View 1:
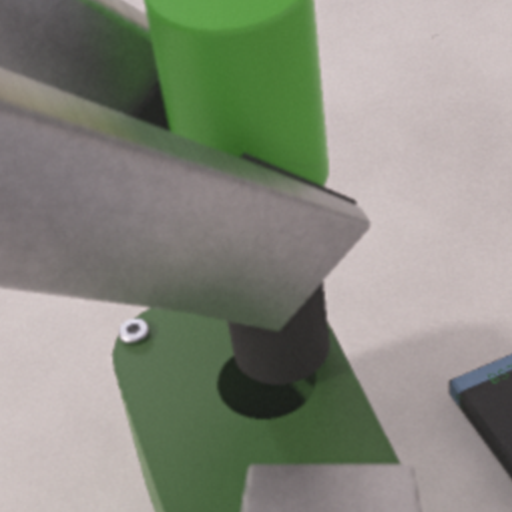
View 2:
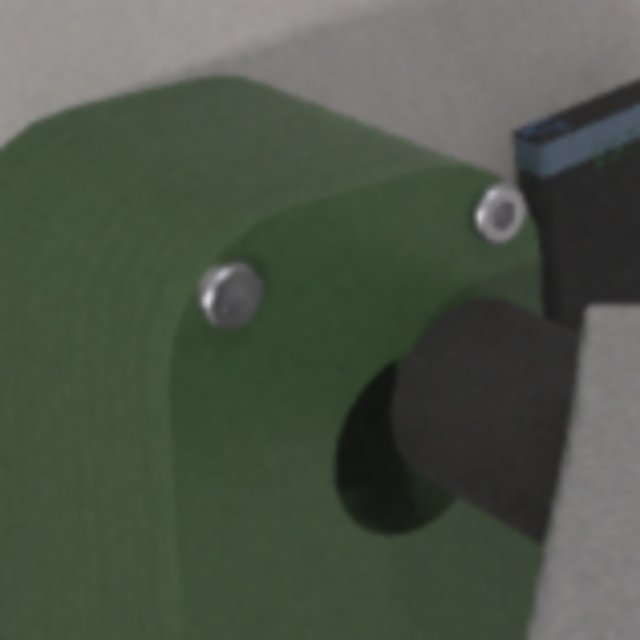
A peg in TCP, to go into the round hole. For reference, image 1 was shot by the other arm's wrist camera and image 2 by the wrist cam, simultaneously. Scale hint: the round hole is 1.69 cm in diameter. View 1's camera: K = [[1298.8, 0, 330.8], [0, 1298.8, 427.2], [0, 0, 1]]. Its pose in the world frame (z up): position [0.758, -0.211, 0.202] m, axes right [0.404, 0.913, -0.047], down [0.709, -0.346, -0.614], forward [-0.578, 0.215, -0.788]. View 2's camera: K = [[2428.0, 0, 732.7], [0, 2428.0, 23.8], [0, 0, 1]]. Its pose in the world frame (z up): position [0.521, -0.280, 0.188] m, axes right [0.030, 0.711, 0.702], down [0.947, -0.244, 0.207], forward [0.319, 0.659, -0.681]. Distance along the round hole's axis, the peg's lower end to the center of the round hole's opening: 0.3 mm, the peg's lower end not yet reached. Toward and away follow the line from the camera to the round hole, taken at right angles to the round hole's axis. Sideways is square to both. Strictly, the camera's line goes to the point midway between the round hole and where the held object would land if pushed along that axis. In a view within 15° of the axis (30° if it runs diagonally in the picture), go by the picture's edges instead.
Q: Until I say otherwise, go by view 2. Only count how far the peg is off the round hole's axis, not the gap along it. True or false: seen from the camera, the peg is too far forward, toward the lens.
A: False
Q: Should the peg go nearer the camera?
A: Yes
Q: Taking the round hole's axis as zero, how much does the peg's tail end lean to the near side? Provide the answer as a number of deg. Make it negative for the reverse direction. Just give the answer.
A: 0.8
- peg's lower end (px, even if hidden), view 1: [282, 354]
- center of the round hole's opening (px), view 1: [266, 380]
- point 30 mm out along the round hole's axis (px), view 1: [249, 252]
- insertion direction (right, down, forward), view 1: [0.05, 0.61, 0.79]
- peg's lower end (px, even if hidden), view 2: [456, 382]
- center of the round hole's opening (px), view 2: [414, 441]
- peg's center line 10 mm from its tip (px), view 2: [528, 420]
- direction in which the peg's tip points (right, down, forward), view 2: [-0.68, -0.22, 0.69]
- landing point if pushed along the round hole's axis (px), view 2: [454, 381]
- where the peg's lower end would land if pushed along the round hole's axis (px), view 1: [283, 355]
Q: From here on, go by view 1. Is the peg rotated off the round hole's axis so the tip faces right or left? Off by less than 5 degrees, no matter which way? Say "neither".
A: neither
